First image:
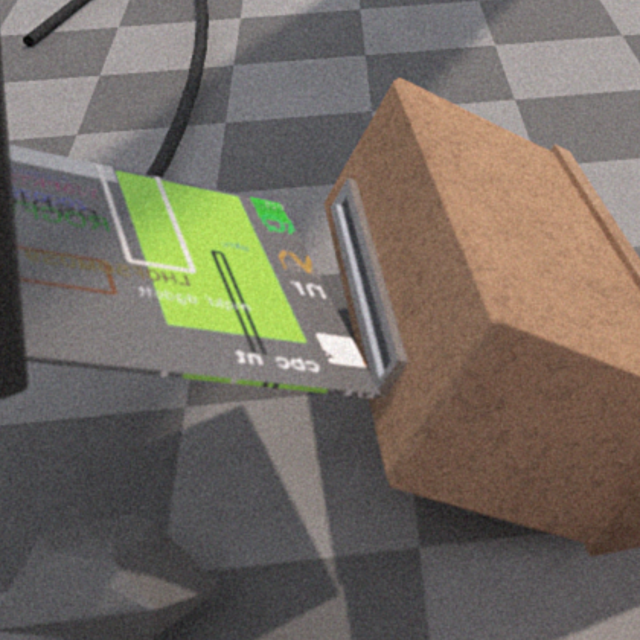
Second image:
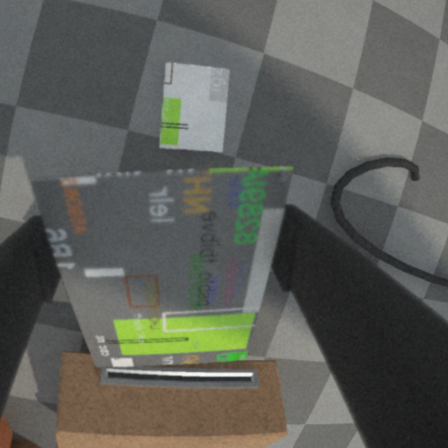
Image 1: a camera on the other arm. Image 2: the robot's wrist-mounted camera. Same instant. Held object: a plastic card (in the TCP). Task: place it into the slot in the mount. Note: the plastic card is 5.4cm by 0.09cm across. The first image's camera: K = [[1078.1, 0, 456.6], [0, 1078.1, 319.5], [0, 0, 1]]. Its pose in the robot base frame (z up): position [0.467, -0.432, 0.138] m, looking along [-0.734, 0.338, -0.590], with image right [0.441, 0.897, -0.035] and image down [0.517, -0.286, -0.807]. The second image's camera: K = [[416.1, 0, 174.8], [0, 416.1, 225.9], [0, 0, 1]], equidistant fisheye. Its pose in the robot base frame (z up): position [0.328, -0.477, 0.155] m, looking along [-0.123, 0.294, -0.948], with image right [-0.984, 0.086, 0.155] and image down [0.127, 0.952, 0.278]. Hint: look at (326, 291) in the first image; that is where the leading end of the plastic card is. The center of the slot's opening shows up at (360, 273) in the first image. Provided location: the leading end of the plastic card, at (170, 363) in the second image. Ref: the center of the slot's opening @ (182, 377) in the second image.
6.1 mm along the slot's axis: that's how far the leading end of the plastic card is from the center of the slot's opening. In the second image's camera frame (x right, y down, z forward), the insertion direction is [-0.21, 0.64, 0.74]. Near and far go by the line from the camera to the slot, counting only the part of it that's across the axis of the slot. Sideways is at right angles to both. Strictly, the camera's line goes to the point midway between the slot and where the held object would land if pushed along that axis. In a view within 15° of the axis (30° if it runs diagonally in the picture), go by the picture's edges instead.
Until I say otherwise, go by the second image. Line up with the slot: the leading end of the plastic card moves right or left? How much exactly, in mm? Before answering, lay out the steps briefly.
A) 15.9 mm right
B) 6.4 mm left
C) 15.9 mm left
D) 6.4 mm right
Tip at (170, 363), slot at (182, 377)
Gap along the axis ≈ 6.1 mm
Pushed straight in, it lands at (167, 369)
Its miss has a component of 17.2 px left
Scale that way ≈ 2.68 px/mm
Offset = 17.2 / 2.68 = 6.4 mm
Final answer: D
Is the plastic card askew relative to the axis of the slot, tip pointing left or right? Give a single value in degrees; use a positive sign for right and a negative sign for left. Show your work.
Tip at (170, 363)
50 mm back along its center line: (166, 281)
If it were straight, that would be at (210, 292)
The difference has a component of 43.1 px left
At about 3.83 px/mm, that's 43.1 / 3.83 = 11.3 mm
Its rear end leans asin(11.3 / 50) = 13° that way, so its tip points right
Final answer: 13
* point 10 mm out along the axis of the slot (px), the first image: (309, 254)
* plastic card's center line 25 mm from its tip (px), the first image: (189, 268)
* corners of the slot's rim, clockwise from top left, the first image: (343, 194), (387, 361), (380, 372), (338, 203)
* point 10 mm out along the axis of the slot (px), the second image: (189, 367)
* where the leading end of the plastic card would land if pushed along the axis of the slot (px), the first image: (357, 303)
